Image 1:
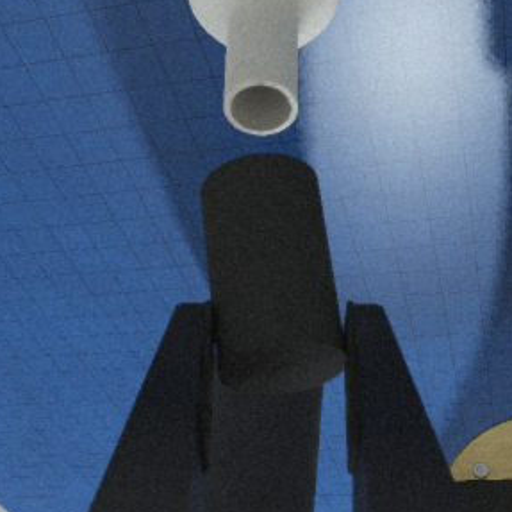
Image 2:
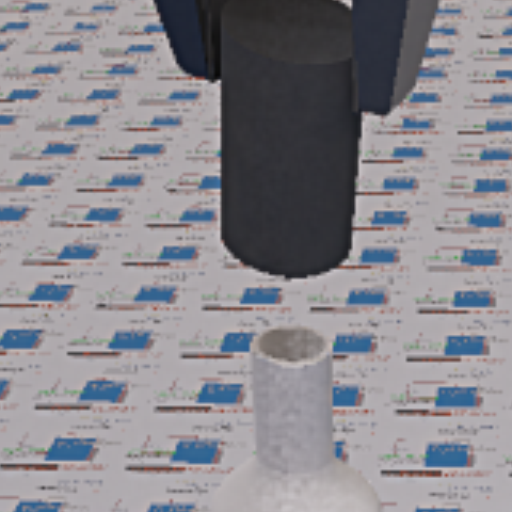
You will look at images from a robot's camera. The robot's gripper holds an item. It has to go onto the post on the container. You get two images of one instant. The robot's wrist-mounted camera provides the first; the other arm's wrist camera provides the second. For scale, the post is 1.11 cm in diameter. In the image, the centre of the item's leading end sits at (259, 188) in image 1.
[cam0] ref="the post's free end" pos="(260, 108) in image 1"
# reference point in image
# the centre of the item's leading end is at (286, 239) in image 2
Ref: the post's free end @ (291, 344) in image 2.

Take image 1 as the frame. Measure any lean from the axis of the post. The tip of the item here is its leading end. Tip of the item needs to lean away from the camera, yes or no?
Yes
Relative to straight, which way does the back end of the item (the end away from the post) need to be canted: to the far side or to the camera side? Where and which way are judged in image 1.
Camera side
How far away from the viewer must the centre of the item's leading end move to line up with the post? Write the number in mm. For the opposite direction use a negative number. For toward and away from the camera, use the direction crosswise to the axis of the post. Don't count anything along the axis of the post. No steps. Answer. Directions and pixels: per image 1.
0
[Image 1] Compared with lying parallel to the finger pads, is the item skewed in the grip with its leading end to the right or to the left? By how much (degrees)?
7° left
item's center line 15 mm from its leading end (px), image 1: (271, 282)
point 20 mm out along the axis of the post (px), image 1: (258, 215)
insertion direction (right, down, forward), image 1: [0.01, -0.87, 0.50]
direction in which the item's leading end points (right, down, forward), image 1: [-0.12, -0.92, 0.38]
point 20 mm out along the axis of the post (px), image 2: (286, 198)
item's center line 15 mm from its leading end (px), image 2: (291, 129)
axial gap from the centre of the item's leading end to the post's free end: 15 mm
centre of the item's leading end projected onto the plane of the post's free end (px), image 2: (290, 345)
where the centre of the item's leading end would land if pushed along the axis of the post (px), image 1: (260, 110)
